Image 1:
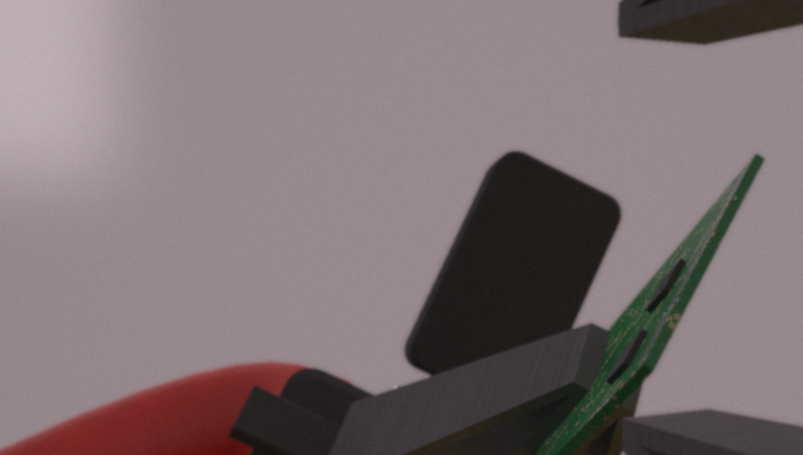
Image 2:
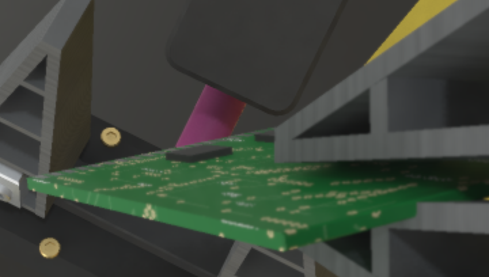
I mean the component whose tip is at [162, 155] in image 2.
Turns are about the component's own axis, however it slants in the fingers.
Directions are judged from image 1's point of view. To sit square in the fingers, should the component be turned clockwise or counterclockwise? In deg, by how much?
counterclockwise, 11 degrees
